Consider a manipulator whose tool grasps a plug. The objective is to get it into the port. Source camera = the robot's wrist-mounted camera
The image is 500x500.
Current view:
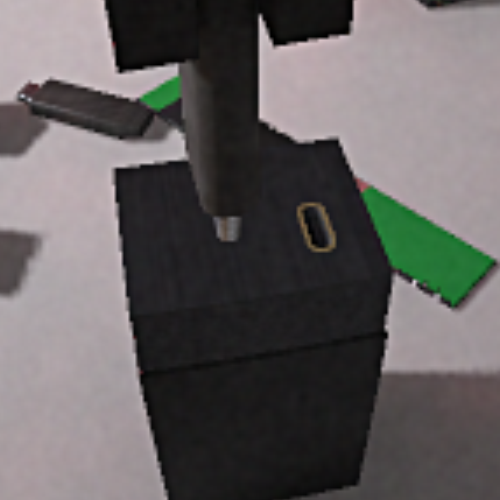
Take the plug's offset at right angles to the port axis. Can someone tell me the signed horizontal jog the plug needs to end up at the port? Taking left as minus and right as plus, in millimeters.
+12.2 mm
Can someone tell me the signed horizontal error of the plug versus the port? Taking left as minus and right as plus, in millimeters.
-12.2 mm
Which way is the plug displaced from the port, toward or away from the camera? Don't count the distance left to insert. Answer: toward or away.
toward
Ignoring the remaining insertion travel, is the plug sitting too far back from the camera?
No.
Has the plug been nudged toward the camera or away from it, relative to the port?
Toward it
